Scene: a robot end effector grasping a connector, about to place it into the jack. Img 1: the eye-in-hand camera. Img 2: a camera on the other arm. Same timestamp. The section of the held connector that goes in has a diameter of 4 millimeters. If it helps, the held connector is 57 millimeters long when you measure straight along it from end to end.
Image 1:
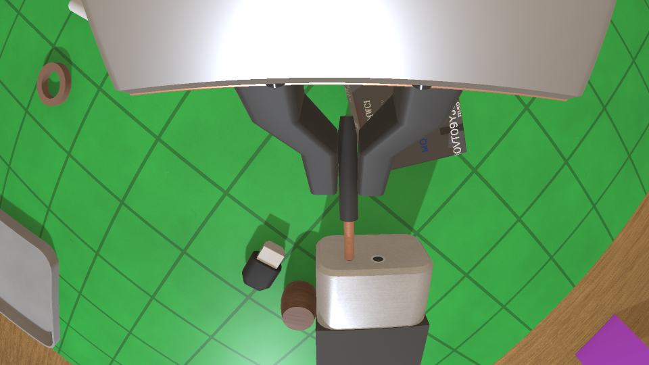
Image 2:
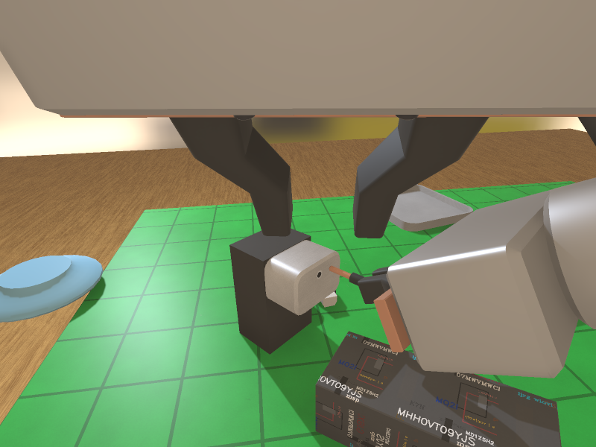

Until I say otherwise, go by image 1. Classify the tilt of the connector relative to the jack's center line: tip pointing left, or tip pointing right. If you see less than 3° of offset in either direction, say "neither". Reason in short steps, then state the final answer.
Tip at (349, 259)
50 mm back along its center line: (347, 135)
If it were straight, that would be at (352, 136)
The difference has a component of 5.3 px left
At about 2.77 px/mm, that's 5.3 / 2.77 = 1.9 mm
Its tail end leans asin(1.9 / 50) = 2° that way, so its tip points right
Final answer: neither
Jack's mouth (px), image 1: (378, 259)
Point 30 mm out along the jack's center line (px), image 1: (382, 189)
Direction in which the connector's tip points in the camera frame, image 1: [0.04, 0.96, 0.27]
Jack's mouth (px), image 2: (319, 274)
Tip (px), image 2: (330, 267)
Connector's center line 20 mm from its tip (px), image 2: (354, 278)
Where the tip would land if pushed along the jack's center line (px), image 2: (329, 267)
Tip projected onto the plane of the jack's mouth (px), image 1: (349, 259)
